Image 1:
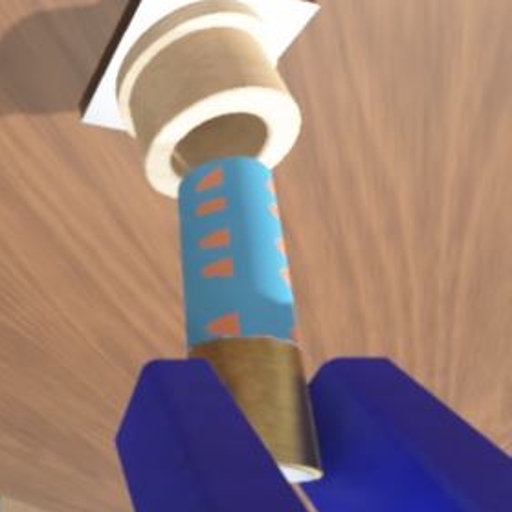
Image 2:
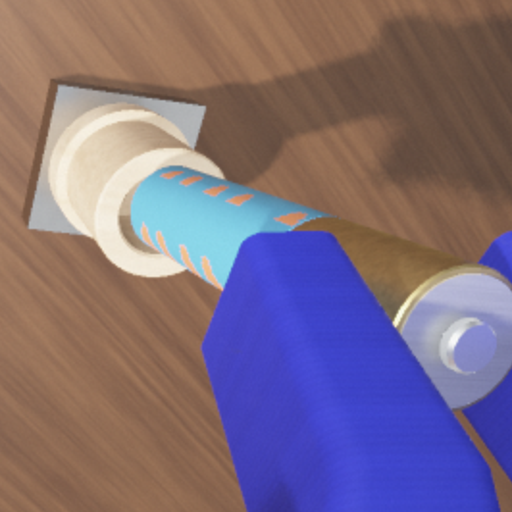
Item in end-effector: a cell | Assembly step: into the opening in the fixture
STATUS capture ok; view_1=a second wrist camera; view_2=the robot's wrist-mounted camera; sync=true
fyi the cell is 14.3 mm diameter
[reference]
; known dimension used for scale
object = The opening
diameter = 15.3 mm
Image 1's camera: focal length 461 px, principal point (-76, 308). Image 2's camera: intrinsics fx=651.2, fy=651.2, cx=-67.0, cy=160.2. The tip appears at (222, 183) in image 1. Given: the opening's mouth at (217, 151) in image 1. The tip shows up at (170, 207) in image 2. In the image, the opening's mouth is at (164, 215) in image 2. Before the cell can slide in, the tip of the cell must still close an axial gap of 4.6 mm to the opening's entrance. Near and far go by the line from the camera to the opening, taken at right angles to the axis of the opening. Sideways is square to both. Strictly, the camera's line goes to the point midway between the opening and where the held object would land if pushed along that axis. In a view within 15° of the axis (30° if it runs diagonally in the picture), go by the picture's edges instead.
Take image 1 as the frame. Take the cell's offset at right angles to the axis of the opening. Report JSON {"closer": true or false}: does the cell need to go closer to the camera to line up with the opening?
{"closer": true}
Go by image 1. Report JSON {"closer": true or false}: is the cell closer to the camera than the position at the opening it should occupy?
{"closer": false}
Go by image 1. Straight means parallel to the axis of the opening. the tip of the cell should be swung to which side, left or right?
left
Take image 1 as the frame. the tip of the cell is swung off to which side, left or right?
right
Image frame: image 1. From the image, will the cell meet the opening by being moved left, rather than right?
No
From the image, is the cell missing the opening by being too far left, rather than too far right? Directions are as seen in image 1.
Yes
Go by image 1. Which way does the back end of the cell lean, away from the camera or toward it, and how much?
Away from the camera, 2 degrees.
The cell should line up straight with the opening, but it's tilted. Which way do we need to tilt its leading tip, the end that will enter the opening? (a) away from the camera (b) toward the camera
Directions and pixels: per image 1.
a
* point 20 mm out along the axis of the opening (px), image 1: (251, 235)
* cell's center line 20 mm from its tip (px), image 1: (232, 280)
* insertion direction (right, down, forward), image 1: [0.08, -0.84, 0.53]
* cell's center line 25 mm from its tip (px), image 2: (272, 255)
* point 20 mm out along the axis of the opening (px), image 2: (220, 269)
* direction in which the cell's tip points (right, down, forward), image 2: [-0.17, -0.17, 0.97]
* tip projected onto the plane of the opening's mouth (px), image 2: (159, 197)
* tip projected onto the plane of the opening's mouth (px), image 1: (215, 166)
